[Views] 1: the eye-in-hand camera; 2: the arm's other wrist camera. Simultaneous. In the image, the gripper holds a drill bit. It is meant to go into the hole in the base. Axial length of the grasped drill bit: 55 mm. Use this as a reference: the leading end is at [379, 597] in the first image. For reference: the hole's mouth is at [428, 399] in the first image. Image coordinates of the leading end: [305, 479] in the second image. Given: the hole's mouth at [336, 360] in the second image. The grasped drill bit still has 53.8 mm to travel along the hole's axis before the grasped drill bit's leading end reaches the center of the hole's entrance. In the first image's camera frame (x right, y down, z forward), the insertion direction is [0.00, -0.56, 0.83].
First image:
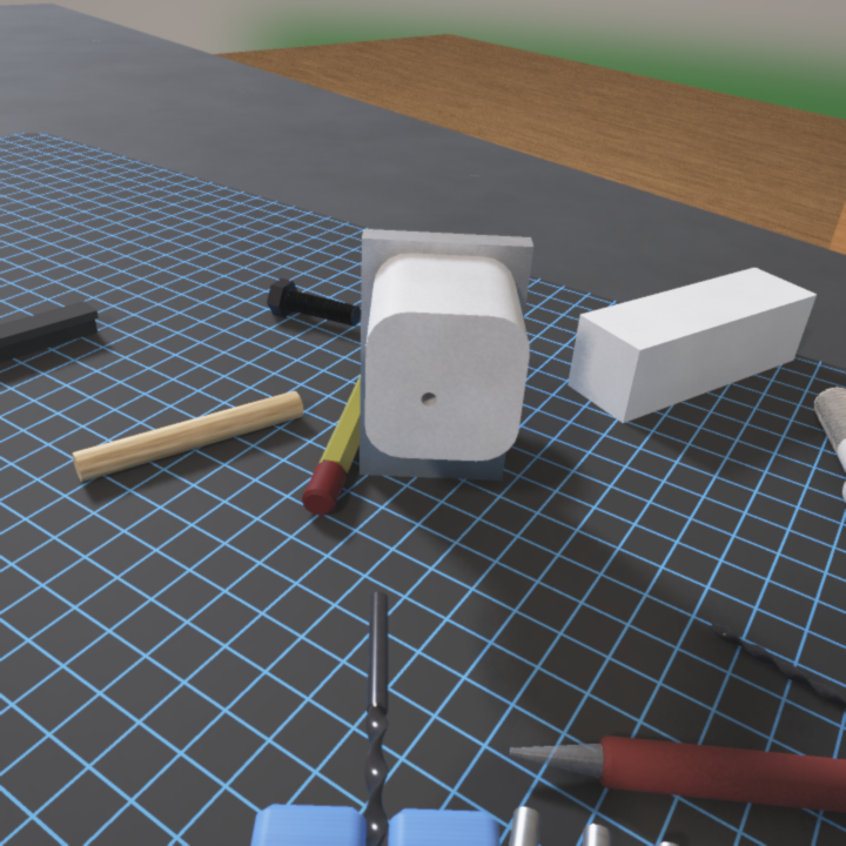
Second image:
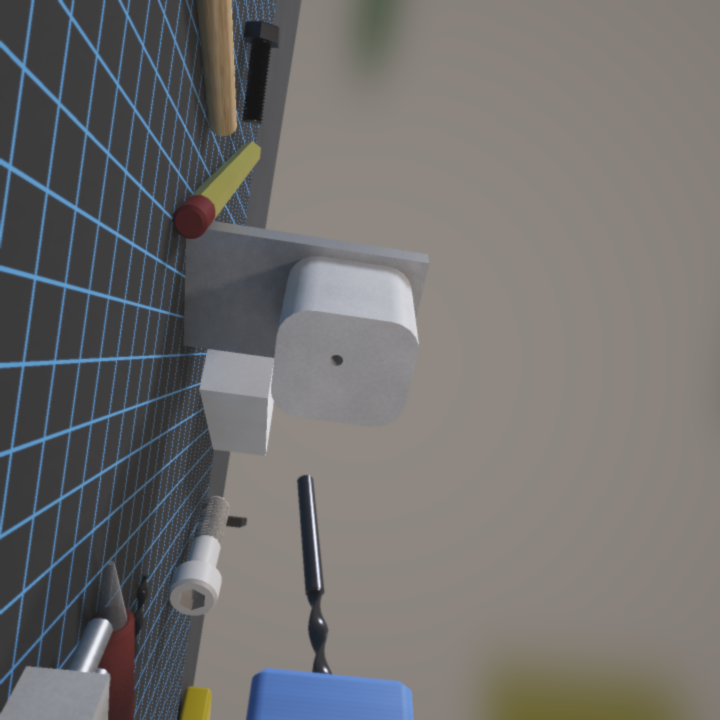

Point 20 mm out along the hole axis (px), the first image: [429, 453]
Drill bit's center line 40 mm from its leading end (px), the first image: [376, 807]
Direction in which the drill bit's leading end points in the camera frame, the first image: [-0.04, -0.44, 0.90]
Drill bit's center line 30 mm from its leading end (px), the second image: [317, 623]
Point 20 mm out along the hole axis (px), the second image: [333, 407]
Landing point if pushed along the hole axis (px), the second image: [319, 330]
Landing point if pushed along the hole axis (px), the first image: [390, 418]
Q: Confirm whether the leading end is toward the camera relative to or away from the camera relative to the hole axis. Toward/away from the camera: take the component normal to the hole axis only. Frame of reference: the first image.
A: Away
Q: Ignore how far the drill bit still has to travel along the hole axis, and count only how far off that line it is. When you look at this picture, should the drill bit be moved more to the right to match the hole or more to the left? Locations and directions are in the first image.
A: right
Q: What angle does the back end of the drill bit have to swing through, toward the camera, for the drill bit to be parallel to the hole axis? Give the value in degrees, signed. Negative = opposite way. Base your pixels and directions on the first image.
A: -7.8
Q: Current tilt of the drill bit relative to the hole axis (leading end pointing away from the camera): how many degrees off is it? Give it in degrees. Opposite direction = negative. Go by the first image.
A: 7.8
